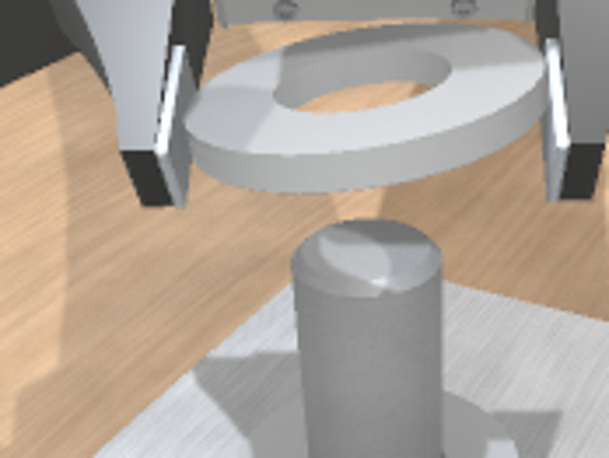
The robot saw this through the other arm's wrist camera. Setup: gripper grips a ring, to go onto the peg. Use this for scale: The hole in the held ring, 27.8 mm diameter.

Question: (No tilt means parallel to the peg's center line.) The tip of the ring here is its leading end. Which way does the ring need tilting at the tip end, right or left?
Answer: Left
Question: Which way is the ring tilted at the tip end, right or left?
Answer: Right
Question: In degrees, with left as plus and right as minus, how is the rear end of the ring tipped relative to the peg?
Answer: +7°
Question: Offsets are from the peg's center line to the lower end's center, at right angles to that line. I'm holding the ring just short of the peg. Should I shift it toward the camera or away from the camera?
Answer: I should shift it away from the camera.
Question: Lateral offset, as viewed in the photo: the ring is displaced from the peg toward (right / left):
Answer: Right
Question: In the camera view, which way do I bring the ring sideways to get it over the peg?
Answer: To the left
